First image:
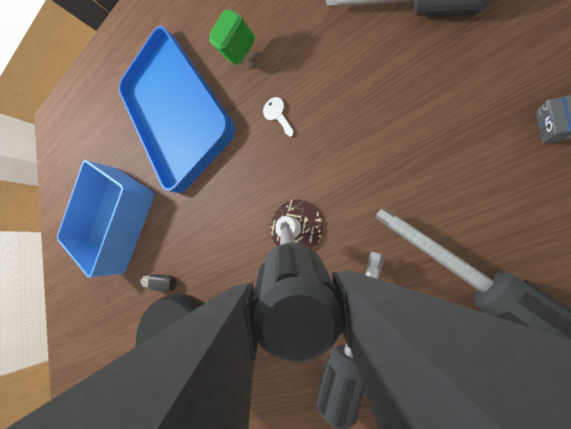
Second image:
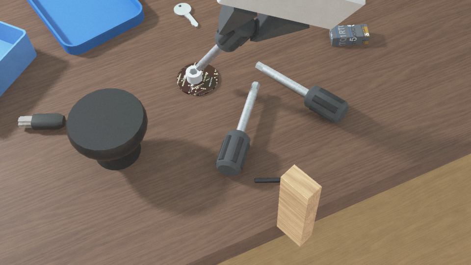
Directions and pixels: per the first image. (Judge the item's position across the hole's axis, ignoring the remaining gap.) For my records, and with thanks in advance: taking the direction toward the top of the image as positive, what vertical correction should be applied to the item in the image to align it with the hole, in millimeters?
+4 mm
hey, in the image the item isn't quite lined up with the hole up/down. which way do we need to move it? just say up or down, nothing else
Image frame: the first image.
up
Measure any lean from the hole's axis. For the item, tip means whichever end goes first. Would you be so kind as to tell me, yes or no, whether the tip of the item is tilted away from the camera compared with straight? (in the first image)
Yes
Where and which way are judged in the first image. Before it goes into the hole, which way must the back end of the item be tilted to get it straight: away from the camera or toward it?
The back end must be tilted 30° away from the camera.
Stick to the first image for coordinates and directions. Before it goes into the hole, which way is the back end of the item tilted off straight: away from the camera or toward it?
The back end is tilted 30° toward the camera.
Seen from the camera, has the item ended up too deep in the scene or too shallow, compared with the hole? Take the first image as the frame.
Too shallow
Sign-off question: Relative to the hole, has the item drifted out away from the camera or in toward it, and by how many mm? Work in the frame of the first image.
In toward the camera, 8 mm
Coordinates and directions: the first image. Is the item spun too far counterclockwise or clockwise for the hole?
Counterclockwise
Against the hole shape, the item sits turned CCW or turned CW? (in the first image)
CCW
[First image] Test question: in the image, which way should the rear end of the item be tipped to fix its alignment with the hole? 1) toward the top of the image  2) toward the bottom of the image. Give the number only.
1
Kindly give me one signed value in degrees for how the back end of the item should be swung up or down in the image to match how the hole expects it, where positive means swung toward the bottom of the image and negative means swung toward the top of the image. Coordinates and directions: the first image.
-12°
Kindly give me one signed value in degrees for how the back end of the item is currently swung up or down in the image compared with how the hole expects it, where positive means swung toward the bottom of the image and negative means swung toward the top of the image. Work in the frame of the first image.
+12°
